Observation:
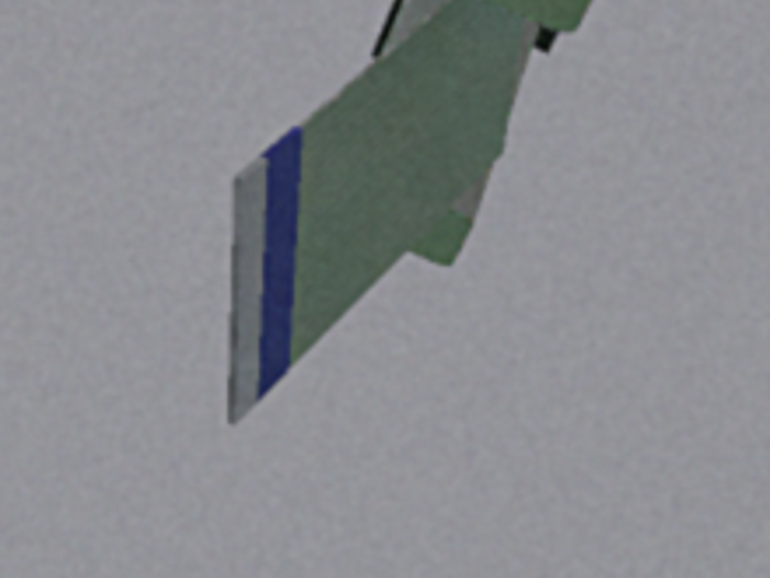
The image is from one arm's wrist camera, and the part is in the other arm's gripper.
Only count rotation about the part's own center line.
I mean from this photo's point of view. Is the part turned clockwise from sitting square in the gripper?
no
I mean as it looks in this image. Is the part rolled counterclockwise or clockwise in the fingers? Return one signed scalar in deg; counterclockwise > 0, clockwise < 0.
17
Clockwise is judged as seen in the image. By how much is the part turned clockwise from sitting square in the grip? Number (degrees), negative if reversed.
-17
